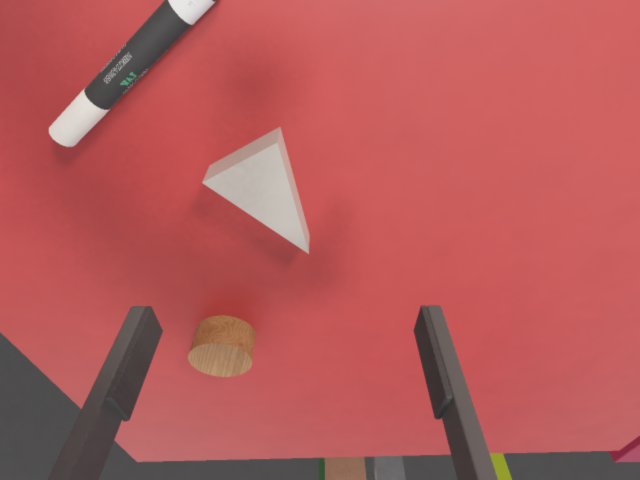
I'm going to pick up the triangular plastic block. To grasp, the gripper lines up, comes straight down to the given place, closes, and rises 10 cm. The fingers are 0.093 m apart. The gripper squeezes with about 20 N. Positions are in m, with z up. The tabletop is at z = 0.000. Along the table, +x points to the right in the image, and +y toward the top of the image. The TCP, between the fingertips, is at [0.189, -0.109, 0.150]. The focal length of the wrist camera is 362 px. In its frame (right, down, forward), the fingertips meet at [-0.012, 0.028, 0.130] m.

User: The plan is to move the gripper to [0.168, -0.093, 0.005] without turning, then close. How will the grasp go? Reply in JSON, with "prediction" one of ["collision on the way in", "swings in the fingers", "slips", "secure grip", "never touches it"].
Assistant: {"prediction": "never touches it"}

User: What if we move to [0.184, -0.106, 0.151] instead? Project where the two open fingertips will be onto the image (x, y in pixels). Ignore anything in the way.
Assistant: [140, 314] and [405, 313]

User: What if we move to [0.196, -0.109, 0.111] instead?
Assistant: [204, 244] and [414, 244]

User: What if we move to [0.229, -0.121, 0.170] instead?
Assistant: [267, 386] and [539, 385]

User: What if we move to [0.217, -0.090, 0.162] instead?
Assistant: [222, 310] and [529, 310]

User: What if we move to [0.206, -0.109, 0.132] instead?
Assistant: [217, 279] and [450, 279]

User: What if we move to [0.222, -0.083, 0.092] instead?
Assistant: [262, 169] and [475, 170]

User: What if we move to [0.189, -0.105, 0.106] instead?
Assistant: [188, 230] and [397, 230]
